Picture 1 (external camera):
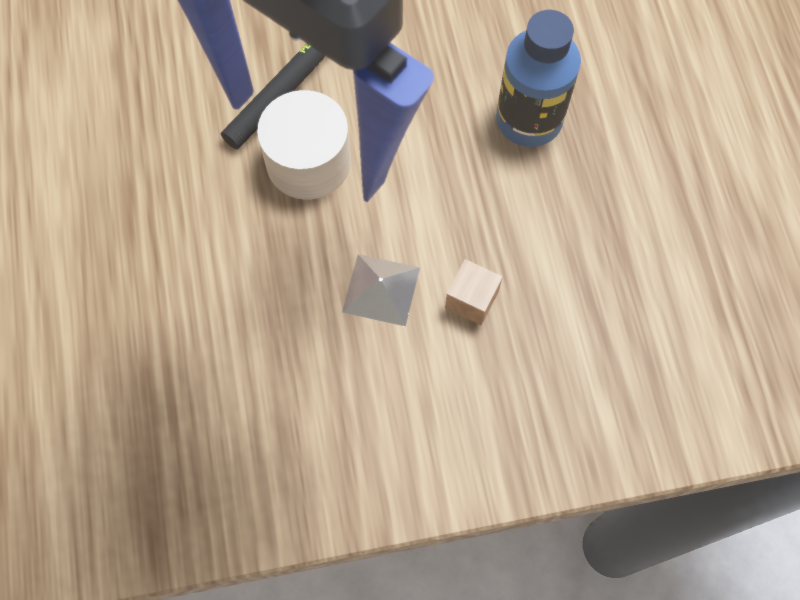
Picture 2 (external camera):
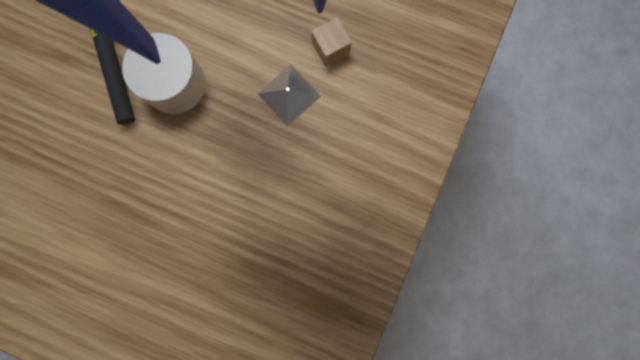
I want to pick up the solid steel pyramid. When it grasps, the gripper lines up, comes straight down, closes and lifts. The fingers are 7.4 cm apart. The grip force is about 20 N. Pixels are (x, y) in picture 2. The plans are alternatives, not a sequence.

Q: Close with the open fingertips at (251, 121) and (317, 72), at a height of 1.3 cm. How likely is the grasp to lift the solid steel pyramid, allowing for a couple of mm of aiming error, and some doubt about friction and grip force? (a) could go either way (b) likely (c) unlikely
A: c

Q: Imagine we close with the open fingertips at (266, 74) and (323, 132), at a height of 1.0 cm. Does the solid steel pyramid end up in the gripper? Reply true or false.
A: false
